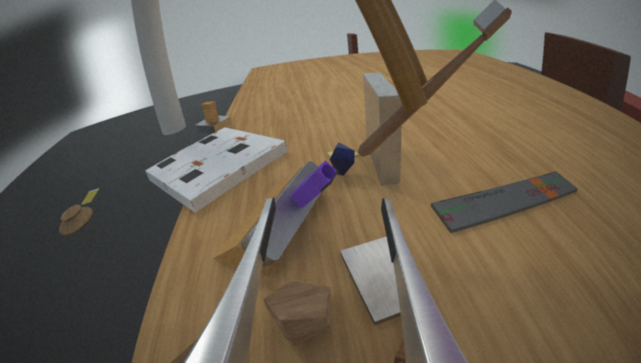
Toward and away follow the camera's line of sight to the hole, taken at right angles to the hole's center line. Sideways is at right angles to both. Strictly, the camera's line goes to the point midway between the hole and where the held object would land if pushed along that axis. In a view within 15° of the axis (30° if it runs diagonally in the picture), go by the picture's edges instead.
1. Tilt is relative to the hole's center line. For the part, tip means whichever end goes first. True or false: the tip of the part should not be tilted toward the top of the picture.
False

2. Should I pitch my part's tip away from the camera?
Yes.

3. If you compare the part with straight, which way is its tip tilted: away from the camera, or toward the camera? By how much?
Toward the camera, 13 degrees

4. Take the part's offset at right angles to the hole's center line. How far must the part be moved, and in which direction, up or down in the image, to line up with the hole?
5.8 mm up

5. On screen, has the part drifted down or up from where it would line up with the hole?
Down

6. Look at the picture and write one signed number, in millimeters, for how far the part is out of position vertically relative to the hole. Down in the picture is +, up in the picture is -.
+5.8 mm
